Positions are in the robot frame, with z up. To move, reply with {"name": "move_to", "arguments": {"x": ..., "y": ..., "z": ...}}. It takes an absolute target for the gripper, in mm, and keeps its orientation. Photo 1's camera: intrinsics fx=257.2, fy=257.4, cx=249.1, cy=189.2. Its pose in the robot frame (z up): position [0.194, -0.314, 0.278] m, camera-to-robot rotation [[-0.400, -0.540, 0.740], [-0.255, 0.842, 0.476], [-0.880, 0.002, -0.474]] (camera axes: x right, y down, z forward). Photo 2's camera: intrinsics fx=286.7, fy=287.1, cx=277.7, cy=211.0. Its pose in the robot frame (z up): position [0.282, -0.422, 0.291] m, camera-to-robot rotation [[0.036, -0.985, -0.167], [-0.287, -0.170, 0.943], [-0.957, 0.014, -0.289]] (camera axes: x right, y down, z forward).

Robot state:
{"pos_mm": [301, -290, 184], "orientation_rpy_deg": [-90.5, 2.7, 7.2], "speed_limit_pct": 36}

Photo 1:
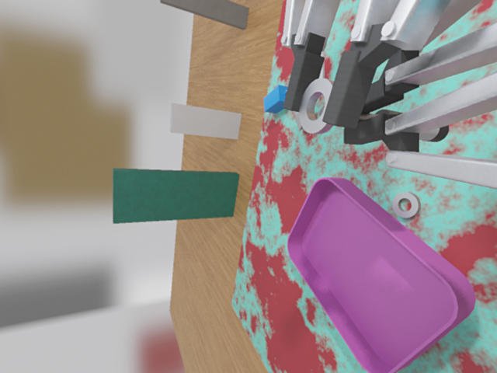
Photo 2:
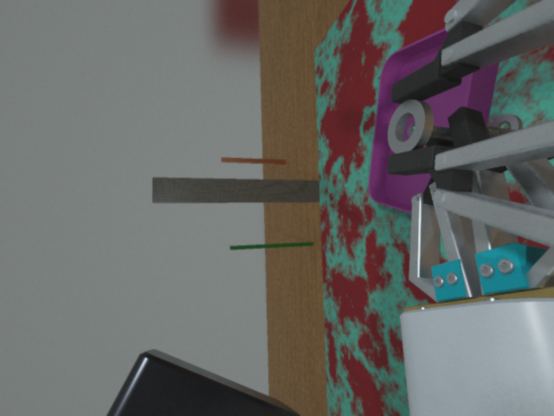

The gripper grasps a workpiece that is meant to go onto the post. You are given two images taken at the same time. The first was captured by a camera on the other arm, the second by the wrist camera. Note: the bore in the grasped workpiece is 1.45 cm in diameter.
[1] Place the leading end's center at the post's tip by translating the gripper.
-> {"name": "move_to", "arguments": {"x": 301, "y": -288, "z": 184}}

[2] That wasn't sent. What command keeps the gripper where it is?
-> {"name": "move_to", "arguments": {"x": 301, "y": -290, "z": 184}}
